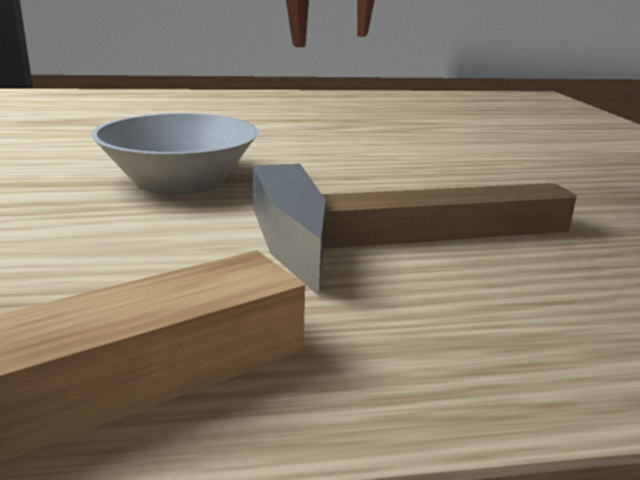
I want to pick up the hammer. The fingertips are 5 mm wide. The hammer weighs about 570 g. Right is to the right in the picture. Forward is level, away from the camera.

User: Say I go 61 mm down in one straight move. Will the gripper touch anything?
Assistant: No.
